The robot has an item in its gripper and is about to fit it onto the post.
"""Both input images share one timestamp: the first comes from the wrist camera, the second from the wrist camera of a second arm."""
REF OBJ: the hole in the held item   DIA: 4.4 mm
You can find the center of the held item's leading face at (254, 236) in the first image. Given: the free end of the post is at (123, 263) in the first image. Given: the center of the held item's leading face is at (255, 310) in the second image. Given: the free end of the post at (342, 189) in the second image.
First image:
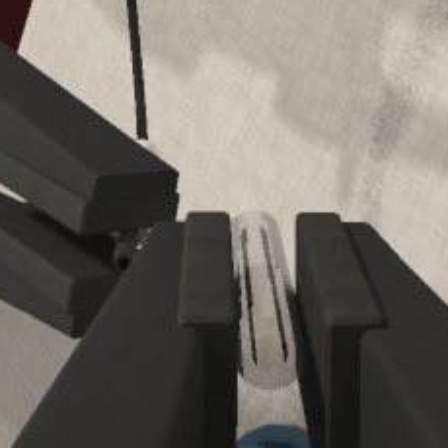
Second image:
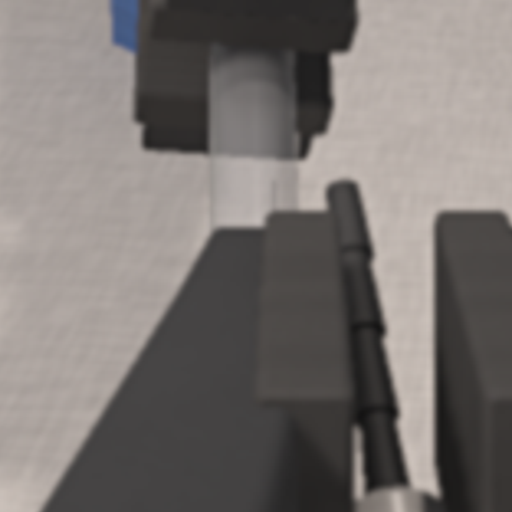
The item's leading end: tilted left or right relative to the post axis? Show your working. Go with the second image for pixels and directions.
Leading end at (255, 310)
30 mm back along its center line: (252, 61)
If it were straight, that would be at (230, 66)
The difference has a component of 22.3 px right
At about 9.02 px/mm, that's 22.3 / 9.02 = 2.5 mm
Its back end leans asin(2.5 / 30) = 5° that way, so its leading end points left
Final answer: left
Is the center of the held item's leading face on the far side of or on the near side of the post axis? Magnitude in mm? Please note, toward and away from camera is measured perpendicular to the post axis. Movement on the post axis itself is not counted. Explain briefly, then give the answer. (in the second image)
The second image: leading end at (255, 310), post at (342, 189)
The first image: leading end at (254, 236), post at (123, 263)
Let g be the gap along the axis, d the offset away from the second image's camera, and s the offset to the right in the second image
s ≈ -9.5 mm
In the second image it looks -10.1 mm out along the axis: 0.83 g - 0.56 d - 0.02 s = -10.1
In the first image it looks 20.8 mm across the axis (right is positive): 1.0 d - 0.06 s = 20.8
Solving: g = 1.3 mm, d = 20.2 mm
Final answer: 20.2 mm to the far side
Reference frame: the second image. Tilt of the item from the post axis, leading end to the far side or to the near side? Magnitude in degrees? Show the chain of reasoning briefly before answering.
Leading end at (255, 310)
30 mm back along its center line: (252, 61)
If it were straight, that would be at (230, 66)
The difference has a component of 3.4 px to the near side
At about 5.69 px/mm, that's 3.4 / 5.69 = 0.6 mm
Its back end leans asin(0.6 / 30) = 1° that way, so its leading end points to the far side
Final answer: 1 deg to the far side
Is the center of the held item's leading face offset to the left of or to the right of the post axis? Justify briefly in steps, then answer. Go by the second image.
Leading end at (255, 310), post at (342, 189)
Gap along the axis ≈ 1.3 mm
Pushed straight on, it lands at (256, 322)
Its miss has a component of 101.6 px left
Scale that way ≈ 10.66 px/mm
Offset = 101.6 / 10.66 = 9.5 mm
Final answer: left
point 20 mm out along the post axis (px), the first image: (117, 298)
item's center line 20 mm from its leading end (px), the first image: (259, 278)
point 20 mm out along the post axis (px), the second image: (316, 17)
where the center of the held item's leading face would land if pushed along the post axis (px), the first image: (253, 234)
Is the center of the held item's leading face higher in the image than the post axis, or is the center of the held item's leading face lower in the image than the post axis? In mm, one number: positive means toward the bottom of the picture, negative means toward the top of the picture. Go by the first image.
-4.7
